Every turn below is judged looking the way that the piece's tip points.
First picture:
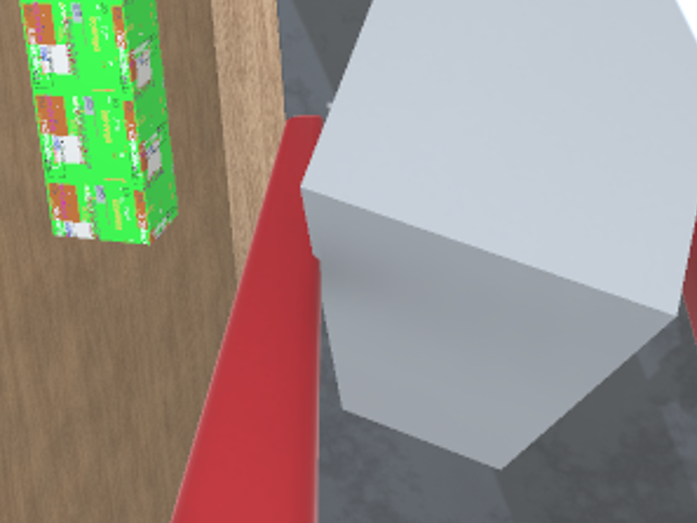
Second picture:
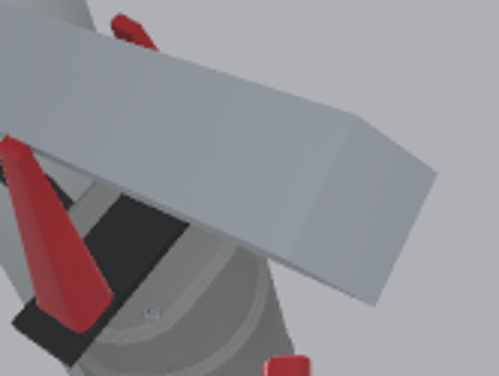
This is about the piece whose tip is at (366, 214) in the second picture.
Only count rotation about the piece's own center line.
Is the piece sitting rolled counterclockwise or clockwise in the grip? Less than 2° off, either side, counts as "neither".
clockwise
